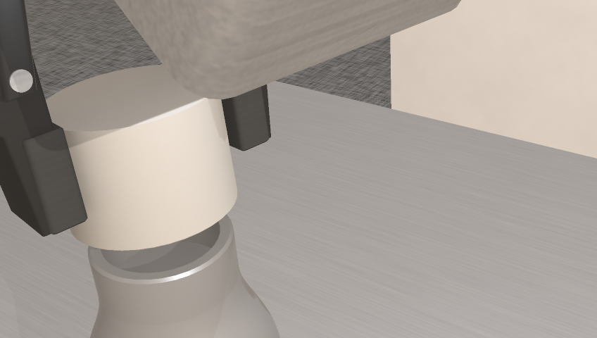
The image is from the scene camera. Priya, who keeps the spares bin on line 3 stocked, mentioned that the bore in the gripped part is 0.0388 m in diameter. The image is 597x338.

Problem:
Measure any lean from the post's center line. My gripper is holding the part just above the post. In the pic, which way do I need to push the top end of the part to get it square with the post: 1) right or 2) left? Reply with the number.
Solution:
1
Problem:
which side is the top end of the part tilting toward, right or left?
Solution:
left
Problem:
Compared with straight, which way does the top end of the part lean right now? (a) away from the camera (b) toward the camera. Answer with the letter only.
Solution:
a
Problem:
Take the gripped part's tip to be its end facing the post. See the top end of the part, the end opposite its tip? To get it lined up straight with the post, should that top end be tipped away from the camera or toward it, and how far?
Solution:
Toward the camera, 5 degrees.
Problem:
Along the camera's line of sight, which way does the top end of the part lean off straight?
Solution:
Away from the camera
